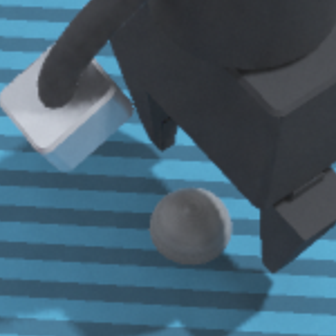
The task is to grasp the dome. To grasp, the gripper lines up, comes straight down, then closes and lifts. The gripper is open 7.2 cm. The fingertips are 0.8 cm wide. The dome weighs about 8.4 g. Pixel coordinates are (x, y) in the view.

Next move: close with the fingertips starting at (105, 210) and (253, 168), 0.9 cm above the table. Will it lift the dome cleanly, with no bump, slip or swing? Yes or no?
No
